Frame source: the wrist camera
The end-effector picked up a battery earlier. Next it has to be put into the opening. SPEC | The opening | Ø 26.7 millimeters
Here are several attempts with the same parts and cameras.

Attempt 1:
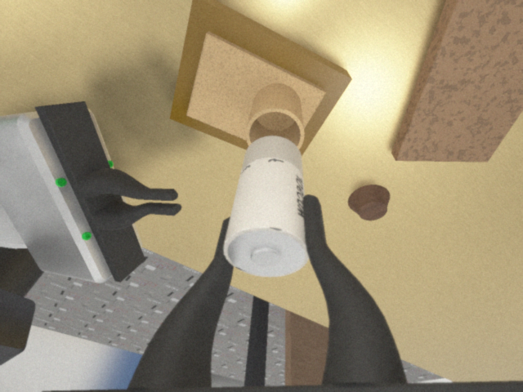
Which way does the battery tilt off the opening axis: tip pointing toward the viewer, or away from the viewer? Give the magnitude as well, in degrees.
0°
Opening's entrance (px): [274, 136]
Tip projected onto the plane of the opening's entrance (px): [274, 136]
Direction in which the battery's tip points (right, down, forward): [0.07, -0.66, 0.75]

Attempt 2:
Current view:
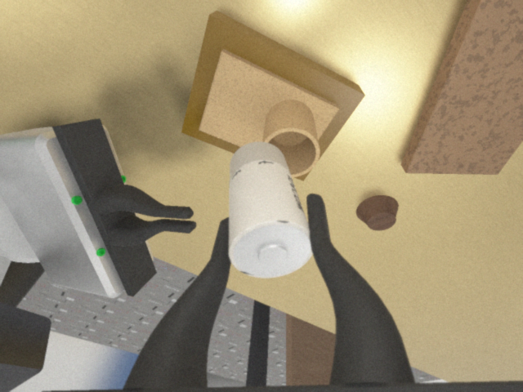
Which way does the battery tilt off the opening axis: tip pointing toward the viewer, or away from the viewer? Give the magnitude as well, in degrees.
5° away
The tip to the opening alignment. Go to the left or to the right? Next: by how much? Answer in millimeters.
15.4 mm right
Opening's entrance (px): [290, 154]
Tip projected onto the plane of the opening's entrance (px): [260, 146]
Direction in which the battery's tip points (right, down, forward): [-0.11, -0.59, 0.80]

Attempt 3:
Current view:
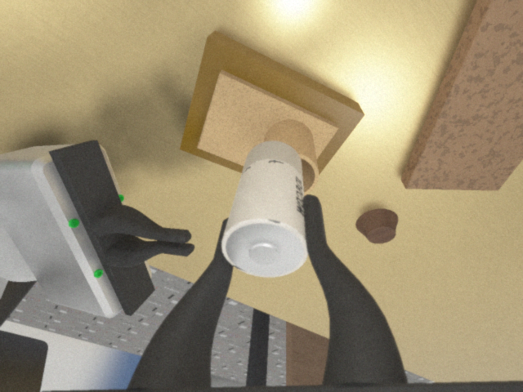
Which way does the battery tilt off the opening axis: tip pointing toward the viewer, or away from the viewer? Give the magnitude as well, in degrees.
5° away
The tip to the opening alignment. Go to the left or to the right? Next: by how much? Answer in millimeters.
7.8 mm right
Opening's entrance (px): [288, 177]
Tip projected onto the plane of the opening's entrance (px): [273, 156]
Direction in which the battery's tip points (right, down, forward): [0.08, -0.59, 0.81]

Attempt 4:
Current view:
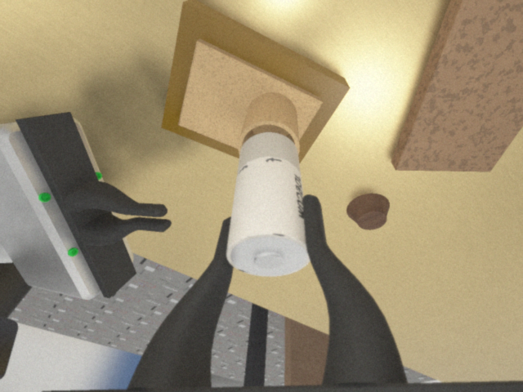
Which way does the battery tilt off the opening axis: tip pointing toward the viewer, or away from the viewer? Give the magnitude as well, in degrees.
4° toward
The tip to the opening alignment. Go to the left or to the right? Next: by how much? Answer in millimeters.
0.5 mm left
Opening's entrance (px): [268, 149]
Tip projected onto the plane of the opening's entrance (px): [270, 141]
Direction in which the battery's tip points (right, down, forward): [0.02, -0.72, 0.70]
